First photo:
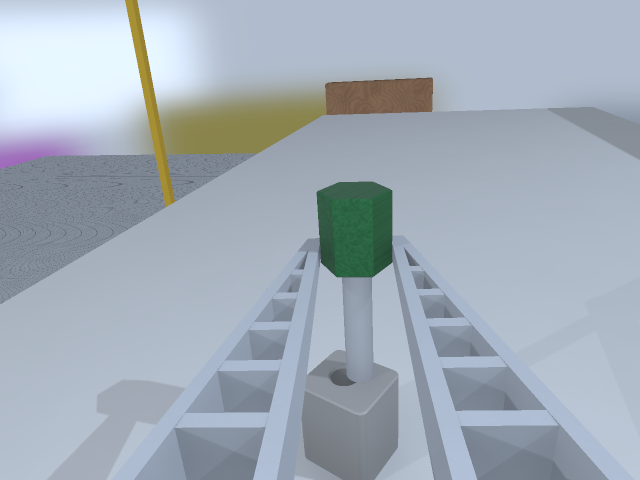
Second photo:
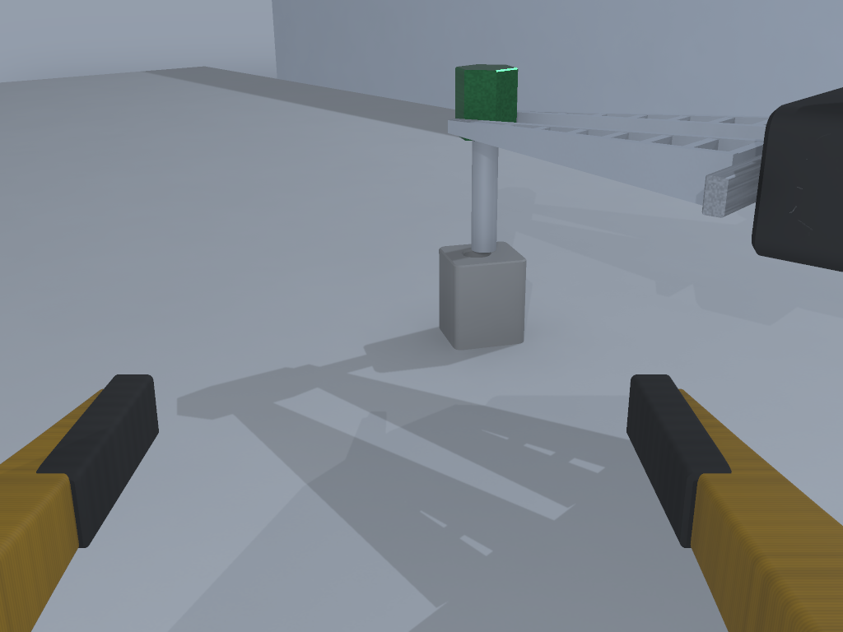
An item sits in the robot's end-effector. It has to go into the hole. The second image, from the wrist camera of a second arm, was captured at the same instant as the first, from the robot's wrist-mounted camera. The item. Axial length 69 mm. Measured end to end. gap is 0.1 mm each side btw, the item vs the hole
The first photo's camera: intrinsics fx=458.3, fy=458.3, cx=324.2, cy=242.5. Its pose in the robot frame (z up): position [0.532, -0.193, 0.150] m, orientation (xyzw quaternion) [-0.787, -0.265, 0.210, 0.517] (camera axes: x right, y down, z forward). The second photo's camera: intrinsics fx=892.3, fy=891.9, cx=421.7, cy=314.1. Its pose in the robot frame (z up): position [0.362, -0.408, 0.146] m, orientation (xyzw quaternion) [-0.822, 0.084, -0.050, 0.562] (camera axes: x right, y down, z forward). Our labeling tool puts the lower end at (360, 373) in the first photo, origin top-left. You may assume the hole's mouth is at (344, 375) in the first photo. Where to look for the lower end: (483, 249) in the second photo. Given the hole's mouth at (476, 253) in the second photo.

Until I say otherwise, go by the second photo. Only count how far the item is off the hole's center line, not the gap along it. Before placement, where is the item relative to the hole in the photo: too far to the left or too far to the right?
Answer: It's too far to the right.
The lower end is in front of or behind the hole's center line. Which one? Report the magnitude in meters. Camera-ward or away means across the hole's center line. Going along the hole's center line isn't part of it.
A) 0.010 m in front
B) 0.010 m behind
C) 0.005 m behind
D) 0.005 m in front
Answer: C
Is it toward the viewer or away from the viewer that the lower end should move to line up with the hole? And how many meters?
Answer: toward, 0.005 m
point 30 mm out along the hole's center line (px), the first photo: (340, 303)
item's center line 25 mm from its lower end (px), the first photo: (358, 314)
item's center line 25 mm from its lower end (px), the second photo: (484, 186)
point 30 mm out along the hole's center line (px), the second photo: (477, 176)
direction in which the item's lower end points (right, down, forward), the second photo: [0.01, 0.93, 0.36]
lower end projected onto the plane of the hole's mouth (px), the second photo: (483, 249)
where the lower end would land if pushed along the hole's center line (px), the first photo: (360, 373)
